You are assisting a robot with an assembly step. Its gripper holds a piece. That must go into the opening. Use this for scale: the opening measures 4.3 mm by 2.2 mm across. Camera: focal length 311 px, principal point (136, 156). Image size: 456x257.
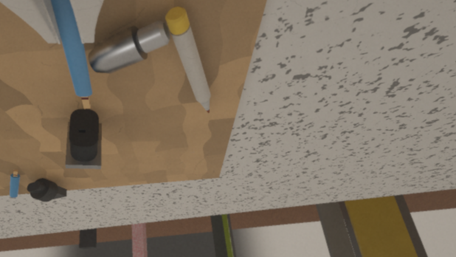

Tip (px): (87, 107)
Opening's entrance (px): (82, 131)
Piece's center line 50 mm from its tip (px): (73, 46)
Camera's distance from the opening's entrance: 20.6 cm
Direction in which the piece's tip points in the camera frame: [-0.02, 0.40, 0.92]
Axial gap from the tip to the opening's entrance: 21.5 mm
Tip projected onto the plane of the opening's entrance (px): (86, 125)
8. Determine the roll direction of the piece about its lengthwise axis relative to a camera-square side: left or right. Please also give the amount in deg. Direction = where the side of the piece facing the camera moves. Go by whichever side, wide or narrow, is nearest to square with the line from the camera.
Hard to tell from this view: somewhere between 50° left and 6° left. I'd look again from closer, or from another side.
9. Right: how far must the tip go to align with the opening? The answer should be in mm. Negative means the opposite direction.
-3.2
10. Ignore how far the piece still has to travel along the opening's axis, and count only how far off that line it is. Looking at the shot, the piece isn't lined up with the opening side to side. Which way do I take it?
Left
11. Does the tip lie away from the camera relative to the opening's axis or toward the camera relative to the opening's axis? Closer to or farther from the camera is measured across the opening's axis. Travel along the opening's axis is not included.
Away
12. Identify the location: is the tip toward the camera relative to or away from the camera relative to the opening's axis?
Away
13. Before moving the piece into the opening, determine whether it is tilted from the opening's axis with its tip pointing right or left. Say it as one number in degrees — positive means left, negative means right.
-7
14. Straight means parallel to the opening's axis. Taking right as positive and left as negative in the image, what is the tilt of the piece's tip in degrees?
7°
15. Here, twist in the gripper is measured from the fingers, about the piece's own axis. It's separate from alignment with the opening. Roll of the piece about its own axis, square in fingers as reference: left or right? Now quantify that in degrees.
Hard to tell from this view: probably between 27° left and 18° right. A closer look or another angle would help.
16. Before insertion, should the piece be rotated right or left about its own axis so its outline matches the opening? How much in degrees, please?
Unclear from this view: somewhere between 28° left and 17° right. I'd look again from closer, or from another side.
